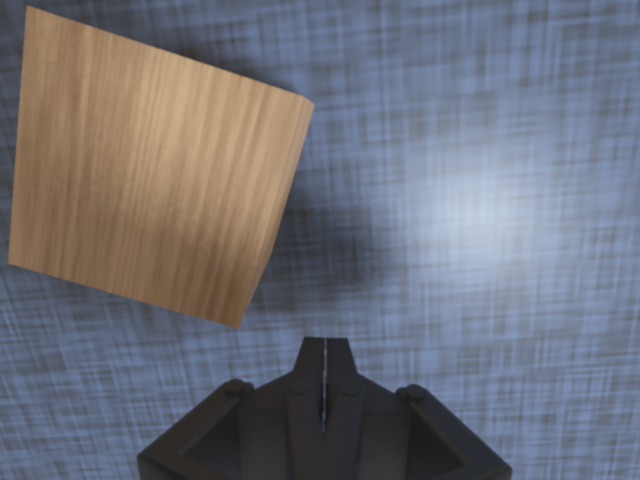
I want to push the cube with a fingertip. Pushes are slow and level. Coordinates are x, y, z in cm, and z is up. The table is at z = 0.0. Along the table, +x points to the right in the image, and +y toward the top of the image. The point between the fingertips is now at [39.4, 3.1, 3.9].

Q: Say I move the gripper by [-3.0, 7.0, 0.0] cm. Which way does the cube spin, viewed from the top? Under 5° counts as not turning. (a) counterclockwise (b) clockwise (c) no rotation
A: a
